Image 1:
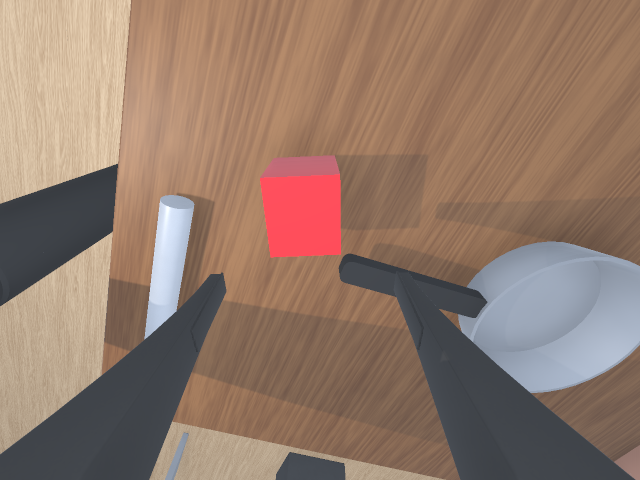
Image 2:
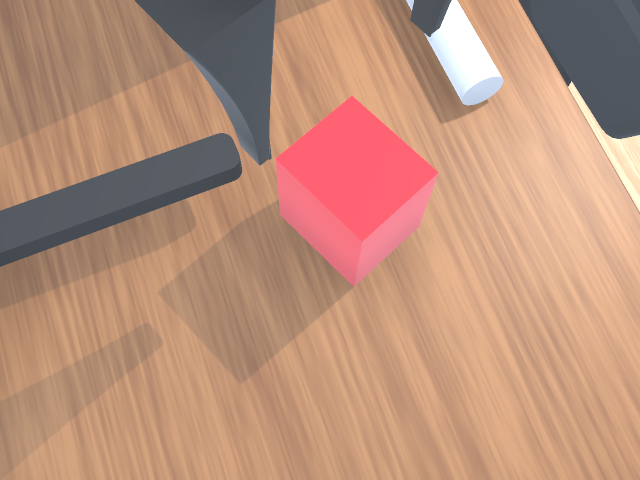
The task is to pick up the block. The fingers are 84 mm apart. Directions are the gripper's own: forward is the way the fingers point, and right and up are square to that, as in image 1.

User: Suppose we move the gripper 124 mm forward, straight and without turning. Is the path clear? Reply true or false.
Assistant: true

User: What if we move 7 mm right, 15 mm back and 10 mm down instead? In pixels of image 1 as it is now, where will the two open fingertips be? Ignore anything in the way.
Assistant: [233, 319] and [414, 317]

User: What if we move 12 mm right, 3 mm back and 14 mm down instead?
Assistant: [252, 308] and [417, 306]

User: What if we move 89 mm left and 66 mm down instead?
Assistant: [91, 375] and [233, 374]

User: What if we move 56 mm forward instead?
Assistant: [249, 233] and [374, 232]

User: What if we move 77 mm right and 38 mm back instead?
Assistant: [401, 336] and [622, 334]

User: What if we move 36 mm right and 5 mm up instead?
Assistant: [297, 273] and [469, 271]

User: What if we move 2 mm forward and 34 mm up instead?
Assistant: [214, 215] and [401, 214]

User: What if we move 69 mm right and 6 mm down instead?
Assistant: [362, 290] and [528, 288]
